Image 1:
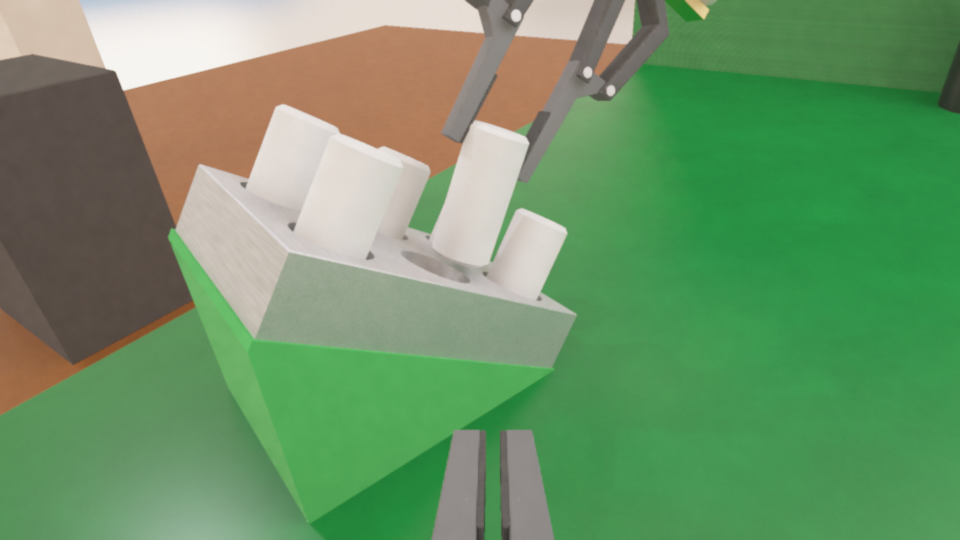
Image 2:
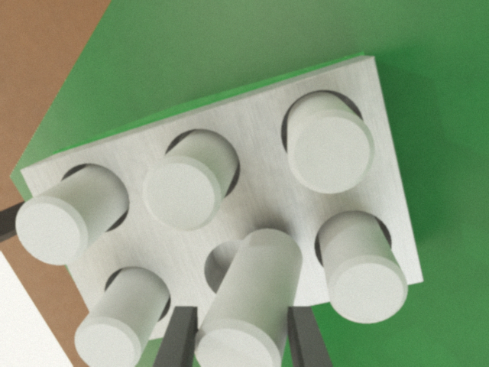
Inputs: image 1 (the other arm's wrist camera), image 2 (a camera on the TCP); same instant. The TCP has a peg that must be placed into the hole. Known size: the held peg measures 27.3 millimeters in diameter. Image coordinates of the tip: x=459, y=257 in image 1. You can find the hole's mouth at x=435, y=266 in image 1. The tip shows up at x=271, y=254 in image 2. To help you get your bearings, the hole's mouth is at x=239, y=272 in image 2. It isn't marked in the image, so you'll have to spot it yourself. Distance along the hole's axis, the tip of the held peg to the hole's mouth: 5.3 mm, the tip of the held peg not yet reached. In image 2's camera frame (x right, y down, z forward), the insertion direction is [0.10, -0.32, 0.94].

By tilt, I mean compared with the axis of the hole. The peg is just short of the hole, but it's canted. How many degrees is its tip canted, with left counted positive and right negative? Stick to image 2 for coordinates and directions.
-7.7°

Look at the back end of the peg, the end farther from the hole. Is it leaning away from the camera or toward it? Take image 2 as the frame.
Away

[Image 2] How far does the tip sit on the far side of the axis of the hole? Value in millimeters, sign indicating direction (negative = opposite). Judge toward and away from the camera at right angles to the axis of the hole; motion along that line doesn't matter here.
-14

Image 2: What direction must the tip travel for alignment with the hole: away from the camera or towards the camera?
away
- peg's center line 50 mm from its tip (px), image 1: x=493, y=152
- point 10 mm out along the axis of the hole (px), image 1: x=445, y=245
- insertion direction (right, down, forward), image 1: [-0.41, 0.90, 0.15]
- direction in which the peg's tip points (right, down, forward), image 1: [-0.31, 0.91, 0.28]
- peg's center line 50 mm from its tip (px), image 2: x=242, y=336
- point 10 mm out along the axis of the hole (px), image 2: x=236, y=284
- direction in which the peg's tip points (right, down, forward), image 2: [0.25, -0.38, 0.89]
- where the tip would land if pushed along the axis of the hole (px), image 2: x=272, y=249
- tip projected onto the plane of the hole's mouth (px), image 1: x=454, y=267
